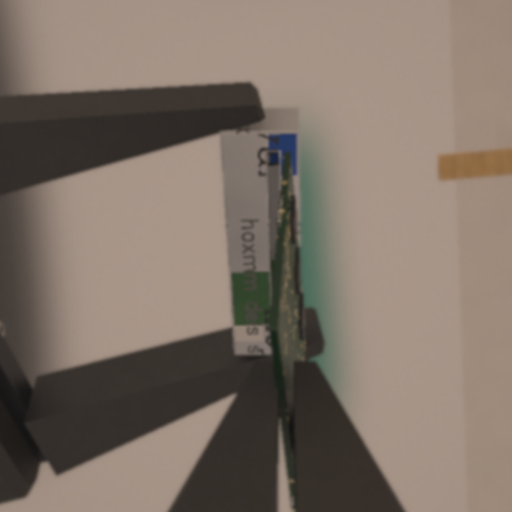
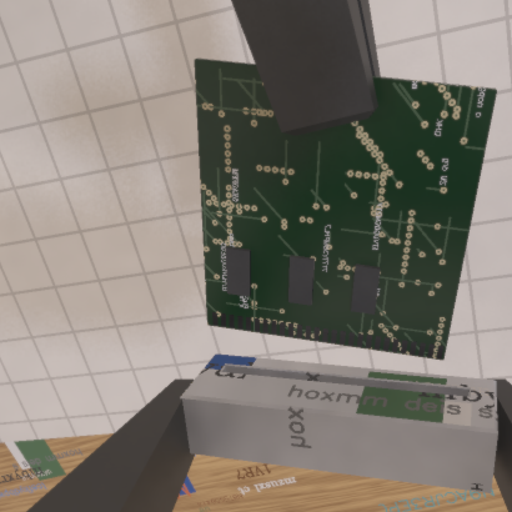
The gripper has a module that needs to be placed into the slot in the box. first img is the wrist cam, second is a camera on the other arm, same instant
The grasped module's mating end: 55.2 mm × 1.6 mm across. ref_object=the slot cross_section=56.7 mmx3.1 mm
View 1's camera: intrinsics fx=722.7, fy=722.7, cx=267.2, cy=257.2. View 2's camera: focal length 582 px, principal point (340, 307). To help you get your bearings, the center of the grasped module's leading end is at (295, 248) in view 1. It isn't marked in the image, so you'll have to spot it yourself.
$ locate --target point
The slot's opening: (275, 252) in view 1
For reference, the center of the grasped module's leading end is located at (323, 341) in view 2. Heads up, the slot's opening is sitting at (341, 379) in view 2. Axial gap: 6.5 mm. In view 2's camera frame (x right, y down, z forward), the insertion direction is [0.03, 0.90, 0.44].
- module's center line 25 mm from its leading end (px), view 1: (292, 316)
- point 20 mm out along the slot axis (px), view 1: (275, 296)
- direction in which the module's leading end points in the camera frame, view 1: [0.06, -0.61, 0.79]
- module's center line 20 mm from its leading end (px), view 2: (329, 263)
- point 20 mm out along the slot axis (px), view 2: (338, 299)
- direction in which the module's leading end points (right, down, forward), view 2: [-0.07, 0.86, 0.50]
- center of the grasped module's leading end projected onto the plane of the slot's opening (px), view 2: (324, 365)
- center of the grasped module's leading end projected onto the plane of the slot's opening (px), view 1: (295, 235)
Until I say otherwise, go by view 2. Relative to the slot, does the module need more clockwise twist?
Yes.
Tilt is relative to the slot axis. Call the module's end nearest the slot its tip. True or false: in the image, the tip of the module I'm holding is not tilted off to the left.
False
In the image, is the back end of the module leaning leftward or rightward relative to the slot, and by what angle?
Rightward, 5°
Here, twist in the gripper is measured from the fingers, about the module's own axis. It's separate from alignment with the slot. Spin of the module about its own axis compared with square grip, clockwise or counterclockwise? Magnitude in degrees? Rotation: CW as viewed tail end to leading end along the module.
4° counterclockwise
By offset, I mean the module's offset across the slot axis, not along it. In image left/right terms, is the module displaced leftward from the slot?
Yes
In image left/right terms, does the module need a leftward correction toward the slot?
No
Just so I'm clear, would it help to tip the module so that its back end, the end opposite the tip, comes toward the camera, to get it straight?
No
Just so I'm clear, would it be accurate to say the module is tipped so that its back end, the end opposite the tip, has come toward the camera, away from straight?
Yes
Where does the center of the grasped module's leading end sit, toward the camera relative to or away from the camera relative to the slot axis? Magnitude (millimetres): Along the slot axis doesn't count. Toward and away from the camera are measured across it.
6.2 mm away
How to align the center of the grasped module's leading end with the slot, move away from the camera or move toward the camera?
toward
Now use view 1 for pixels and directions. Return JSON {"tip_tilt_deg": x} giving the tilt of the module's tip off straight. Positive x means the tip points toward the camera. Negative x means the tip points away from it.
{"tip_tilt_deg": 6}
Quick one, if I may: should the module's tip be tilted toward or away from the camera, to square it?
Away
